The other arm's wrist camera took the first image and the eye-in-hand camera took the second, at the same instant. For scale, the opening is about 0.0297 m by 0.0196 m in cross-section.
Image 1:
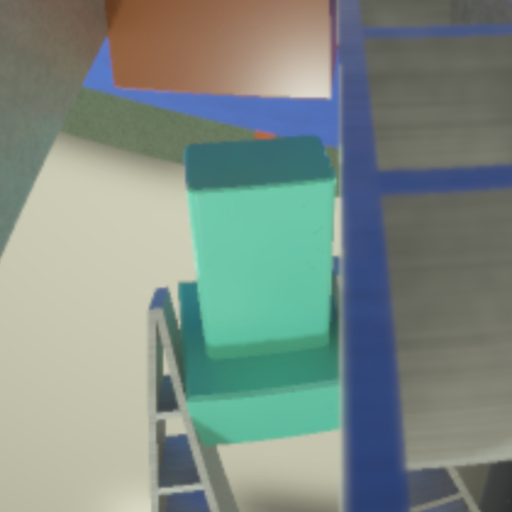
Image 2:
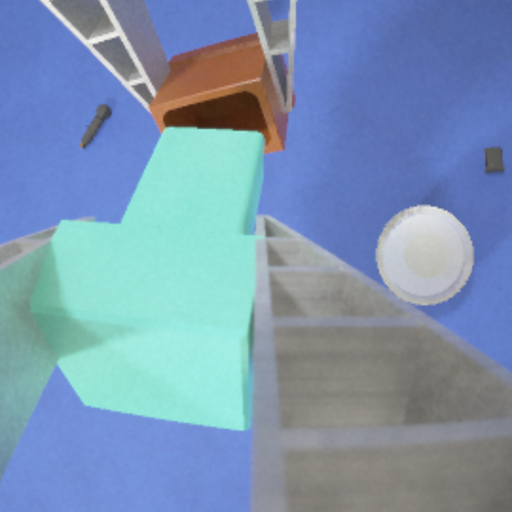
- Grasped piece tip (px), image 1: (257, 161)
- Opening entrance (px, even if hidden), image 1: (234, 64)
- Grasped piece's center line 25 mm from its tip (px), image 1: (260, 261)
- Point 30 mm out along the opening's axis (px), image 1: (244, 206)
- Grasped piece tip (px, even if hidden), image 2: (214, 153)
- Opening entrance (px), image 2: (216, 128)
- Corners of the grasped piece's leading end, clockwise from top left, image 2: (165, 127), (262, 132), (262, 179), (171, 172)
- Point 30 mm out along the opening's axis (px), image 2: (196, 190)
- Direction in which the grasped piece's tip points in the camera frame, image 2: [0.14, -0.77, 0.62]
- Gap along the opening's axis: 18.0 mm
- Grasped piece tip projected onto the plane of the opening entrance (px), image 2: (225, 119)
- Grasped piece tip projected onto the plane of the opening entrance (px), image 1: (252, 70)
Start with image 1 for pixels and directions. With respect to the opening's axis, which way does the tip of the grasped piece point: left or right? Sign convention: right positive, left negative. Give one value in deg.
1
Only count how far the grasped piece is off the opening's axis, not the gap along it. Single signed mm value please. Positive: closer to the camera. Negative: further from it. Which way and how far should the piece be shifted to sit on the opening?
-2.9
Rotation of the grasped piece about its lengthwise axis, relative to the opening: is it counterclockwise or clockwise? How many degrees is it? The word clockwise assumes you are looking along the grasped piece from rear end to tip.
18° clockwise
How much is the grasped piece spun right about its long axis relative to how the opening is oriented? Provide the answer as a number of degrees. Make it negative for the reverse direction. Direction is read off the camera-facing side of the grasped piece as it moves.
18
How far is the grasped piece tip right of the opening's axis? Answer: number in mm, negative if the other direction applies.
3.0
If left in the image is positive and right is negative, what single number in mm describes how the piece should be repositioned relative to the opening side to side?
+3.0 mm
